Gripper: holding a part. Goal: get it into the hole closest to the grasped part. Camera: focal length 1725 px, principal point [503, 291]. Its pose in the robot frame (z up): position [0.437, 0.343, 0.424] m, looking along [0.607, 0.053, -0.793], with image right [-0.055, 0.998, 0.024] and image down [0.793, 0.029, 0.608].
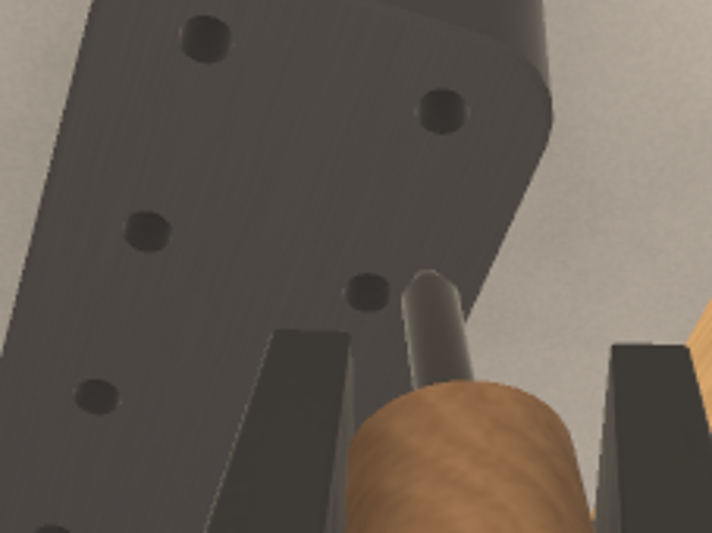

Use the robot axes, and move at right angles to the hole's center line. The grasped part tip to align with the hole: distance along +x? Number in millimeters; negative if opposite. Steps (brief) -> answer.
Move right ≈ 1.2 mm, along [-0.02, 1.00, 0.00]
Move farther from the camera ≈ 2.3 mm, along [1.00, 0.02, 0.00]
x: 1.2 × -0.02 + 2.3 × 1.0 = 2.3 mm
=> 2.3

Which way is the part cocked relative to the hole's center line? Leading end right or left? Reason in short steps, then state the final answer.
Leading end at [426, 279]
20 mm back along its center line: [454, 447]
If it were straight, that would be at [423, 449]
The difference has a component of 30.6 px right
At about 14.15 px/mm, that's 30.6 / 14.15 = 2.2 mm
Its back end leans asin(2.2 / 20) = 6° that way, so its leading end points left
=> Left

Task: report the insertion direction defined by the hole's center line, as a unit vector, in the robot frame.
[0.00, 0.00, -1.00]

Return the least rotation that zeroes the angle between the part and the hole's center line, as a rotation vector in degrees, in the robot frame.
[6, 1, 0]

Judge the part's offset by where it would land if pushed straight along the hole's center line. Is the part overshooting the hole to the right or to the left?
left

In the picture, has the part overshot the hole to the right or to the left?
It has overshot to the left.

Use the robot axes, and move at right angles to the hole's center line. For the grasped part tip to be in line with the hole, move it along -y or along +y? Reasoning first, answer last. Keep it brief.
Move right ≈ 1.2 mm, along [-0.02, 1.00, 0.00]
Move farther from the camera ≈ 2.3 mm, along [1.00, 0.02, 0.00]
y: 1.2 × 1.0 + 2.3 × 0.02 = 1.2 mm
=> +y

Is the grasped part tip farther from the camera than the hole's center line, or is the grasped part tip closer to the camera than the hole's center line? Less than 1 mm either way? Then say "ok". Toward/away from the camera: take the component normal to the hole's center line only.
Closer

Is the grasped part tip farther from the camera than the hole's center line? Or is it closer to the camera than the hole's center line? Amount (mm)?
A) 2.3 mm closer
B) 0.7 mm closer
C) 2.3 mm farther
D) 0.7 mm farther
A
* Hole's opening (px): [442, 111]
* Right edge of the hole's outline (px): [468, 112]
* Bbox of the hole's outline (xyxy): [416, 89, 468, 134]
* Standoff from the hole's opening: 29.2 mm
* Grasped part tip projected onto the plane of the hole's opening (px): [430, 90]
